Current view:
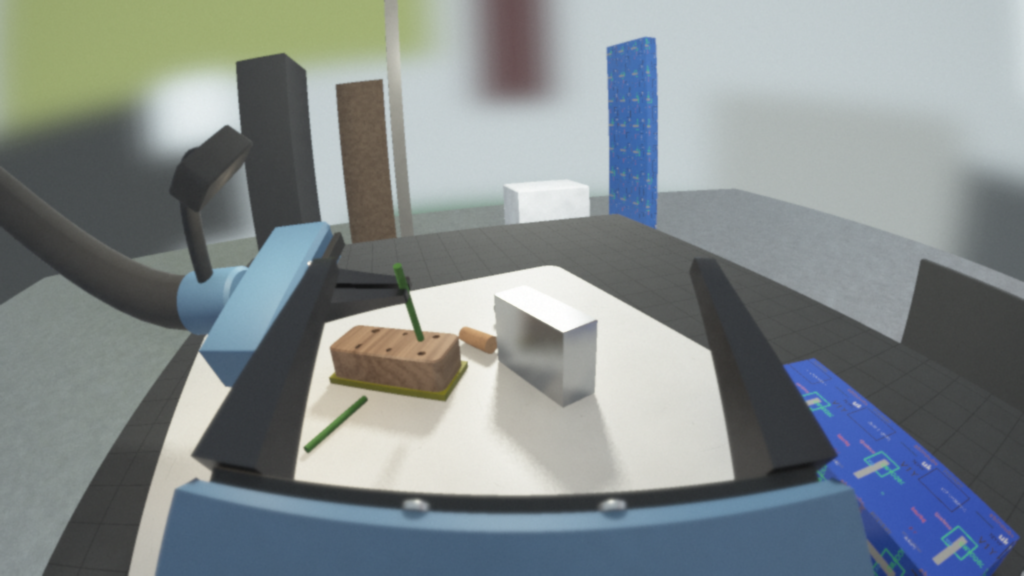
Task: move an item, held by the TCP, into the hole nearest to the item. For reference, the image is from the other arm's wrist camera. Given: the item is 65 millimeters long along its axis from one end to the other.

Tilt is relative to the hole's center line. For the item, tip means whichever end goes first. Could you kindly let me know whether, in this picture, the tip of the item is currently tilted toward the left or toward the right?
The tip is tilted toward the right.
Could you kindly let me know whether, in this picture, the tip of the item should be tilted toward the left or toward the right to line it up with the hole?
The tip should be tilted toward the left.
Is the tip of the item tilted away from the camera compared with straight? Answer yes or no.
yes
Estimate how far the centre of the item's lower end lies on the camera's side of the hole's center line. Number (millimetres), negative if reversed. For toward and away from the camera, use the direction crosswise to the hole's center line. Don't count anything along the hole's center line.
0.7
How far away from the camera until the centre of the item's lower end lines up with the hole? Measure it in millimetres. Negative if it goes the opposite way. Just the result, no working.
0.7
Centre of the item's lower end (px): (420, 339)
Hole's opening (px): (421, 353)
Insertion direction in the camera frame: [0.04, 0.94, 0.35]
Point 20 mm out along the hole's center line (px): (417, 328)
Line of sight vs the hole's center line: 62 degrees
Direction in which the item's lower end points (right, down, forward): [0.09, 0.76, 0.65]
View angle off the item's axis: 45 degrees
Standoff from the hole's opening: 11.7 mm
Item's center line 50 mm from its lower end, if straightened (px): (412, 271)
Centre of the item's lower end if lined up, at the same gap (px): (419, 338)
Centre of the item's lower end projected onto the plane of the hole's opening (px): (423, 353)
